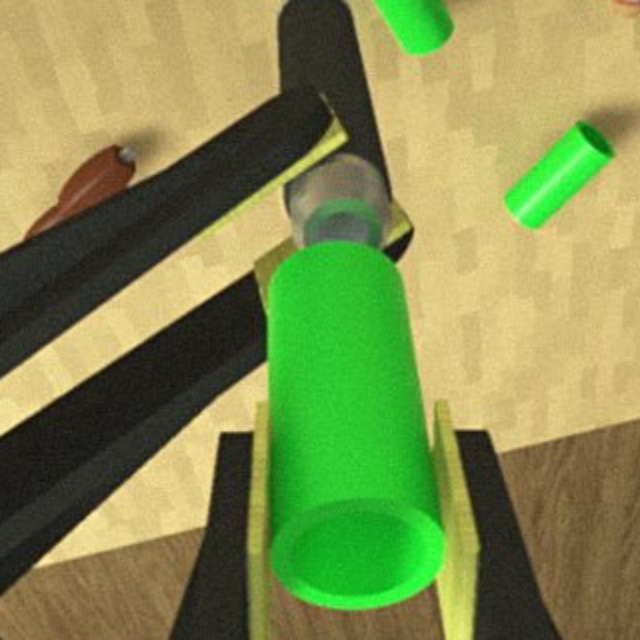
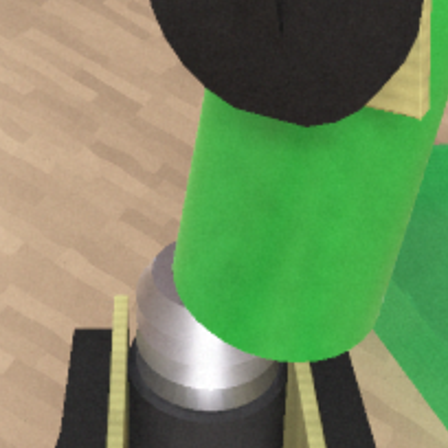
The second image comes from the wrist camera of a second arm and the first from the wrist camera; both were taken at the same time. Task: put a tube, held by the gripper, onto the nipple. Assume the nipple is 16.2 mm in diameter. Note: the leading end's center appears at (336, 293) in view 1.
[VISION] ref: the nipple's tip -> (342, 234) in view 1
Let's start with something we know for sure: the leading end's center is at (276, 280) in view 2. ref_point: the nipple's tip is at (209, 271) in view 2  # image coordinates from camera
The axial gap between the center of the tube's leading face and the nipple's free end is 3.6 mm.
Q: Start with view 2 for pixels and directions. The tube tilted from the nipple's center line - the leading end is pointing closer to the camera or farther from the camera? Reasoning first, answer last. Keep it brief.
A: If it were straight, the tube would be seen about 49° from end-on
It's seen about 46° from end-on
Its rear end leans 49 - 46 = 3° closer to the camera, so its leading end points farther from the camera
Answer: Farther
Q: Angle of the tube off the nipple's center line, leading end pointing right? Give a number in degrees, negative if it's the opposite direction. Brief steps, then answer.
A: Leading end at (276, 280)
10 mm back along its center line: (294, 208)
If it were straight, that would be at (280, 202)
The difference has a component of 13.5 px right
At about 10.19 px/mm, that's 13.5 / 10.19 = 1.3 mm
Its rear end leans asin(1.3 / 10) = 7° that way, so its leading end points left
Answer: -7
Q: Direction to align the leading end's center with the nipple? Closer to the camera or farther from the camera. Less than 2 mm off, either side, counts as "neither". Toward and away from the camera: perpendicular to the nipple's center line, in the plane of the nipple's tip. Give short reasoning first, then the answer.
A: View 2: leading end at (276, 280), nipple at (209, 271)
View 1: leading end at (336, 293), nipple at (342, 234)
Let g be the gap along the axis, d the offset away from view 2's camera, and s the offset to the right in view 2
s ≈ 7.0 mm
In view 2 it looks -0.7 mm out along the axis: 0.76 g + 0.65 d - 0.02 s = -0.7
In view 1 it looks -2.3 mm across the axis (right is positive): 0.93 d + 0.36 s = -2.3
Solving: g = 3.7 mm, d = -5.2 mm
Answer: Farther
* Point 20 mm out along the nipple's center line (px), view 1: (352, 304)
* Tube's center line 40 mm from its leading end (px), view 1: (353, 502)
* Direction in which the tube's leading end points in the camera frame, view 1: [-0.03, -0.57, 0.82]
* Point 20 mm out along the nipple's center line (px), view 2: (214, 116)
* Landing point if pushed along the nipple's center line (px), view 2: (274, 307)
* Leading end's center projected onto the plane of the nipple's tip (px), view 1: (334, 281)
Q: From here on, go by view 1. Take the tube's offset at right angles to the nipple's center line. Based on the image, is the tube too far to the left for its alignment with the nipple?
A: Yes
